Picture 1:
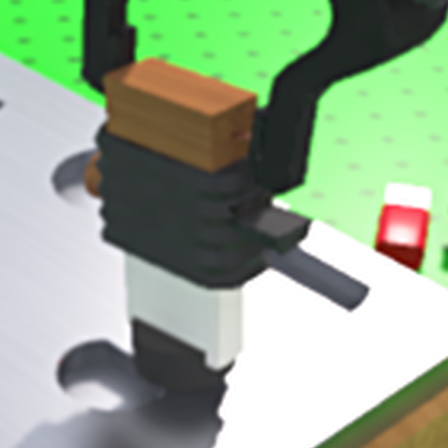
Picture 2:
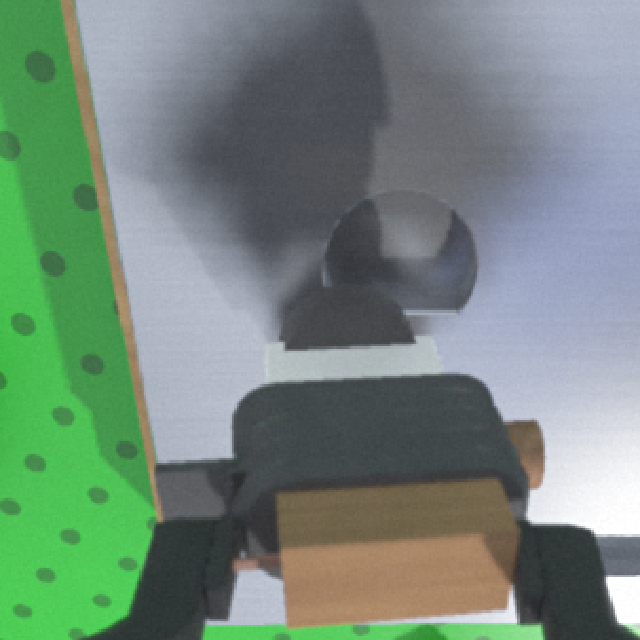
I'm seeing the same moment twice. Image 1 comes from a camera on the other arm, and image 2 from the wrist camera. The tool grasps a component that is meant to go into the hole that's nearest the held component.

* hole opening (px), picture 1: (113, 372)
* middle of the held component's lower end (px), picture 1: (185, 361)
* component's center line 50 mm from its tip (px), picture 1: (181, 133)
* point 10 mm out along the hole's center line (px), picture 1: (114, 333)
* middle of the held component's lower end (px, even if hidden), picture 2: (345, 347)
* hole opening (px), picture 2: (400, 269)
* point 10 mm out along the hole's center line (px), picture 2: (403, 296)
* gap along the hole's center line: 1.3 mm
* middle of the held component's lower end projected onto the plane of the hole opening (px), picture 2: (345, 344)
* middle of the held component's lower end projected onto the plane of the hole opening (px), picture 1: (185, 366)
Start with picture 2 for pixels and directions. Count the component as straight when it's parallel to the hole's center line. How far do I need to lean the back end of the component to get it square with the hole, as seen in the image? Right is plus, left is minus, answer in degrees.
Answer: -6°
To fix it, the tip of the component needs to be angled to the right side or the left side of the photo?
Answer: It needs to be angled to the right side.
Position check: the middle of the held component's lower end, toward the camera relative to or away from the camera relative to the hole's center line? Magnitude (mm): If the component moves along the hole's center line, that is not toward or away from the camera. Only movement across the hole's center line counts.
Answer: away, 12.1 mm
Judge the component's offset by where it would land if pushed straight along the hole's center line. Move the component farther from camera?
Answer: No
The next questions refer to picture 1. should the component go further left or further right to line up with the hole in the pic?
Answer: further left
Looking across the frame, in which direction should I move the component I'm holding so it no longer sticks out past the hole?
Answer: To the left.
